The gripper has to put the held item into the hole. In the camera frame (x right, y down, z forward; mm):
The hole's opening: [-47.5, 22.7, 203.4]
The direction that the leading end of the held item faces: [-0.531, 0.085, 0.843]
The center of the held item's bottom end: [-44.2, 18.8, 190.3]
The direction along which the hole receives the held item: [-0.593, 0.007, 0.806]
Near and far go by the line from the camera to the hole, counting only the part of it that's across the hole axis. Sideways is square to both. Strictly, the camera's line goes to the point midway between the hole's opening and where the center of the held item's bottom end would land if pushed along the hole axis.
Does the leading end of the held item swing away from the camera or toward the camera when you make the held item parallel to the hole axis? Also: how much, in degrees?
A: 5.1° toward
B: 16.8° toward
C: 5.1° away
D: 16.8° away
A
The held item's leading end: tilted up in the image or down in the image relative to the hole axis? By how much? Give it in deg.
3.3° down
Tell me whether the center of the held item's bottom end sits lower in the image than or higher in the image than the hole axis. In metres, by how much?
0.002 m higher
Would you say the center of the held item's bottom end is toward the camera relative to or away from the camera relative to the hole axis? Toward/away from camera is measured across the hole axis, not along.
toward
